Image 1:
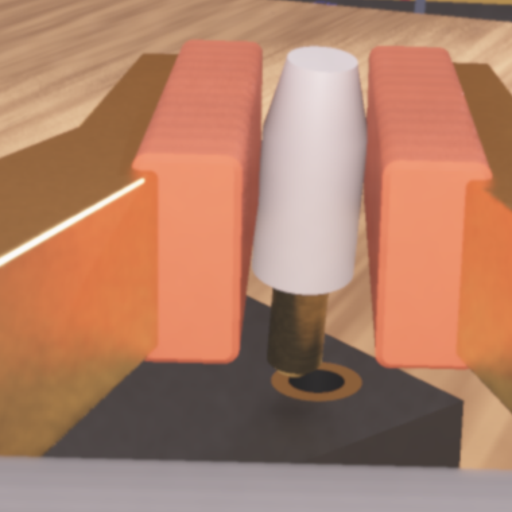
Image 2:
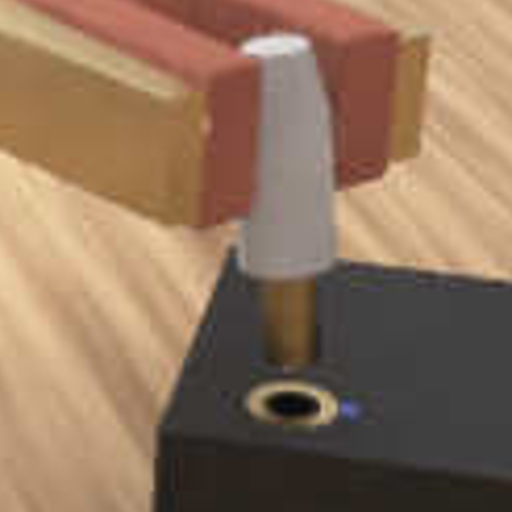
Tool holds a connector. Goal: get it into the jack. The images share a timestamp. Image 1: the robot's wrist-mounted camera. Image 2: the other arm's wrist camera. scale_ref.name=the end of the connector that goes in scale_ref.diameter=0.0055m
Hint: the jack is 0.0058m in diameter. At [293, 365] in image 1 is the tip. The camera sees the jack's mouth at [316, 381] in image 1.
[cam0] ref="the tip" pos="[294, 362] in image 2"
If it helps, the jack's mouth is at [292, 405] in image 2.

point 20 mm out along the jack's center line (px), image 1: [322, 192]
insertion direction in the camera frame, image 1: [-0.03, 0.97, 0.25]
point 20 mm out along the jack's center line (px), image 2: [310, 222]
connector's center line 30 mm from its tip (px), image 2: [276, 72]
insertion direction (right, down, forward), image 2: [-0.04, 0.82, 0.56]
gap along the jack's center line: 3 mm
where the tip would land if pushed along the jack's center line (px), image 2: [291, 387]
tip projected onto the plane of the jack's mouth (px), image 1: [292, 392]

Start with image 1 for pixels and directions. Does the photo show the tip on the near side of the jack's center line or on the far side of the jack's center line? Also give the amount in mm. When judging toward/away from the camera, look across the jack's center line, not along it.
near side, 3 mm

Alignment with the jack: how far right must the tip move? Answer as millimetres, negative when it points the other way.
2

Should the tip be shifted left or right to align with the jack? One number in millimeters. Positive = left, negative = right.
-2

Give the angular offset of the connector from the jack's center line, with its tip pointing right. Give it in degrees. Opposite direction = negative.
-3.3

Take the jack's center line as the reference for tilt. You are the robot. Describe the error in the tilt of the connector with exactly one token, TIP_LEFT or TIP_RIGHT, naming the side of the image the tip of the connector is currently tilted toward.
TIP_LEFT

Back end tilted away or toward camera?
toward

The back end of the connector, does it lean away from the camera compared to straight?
No
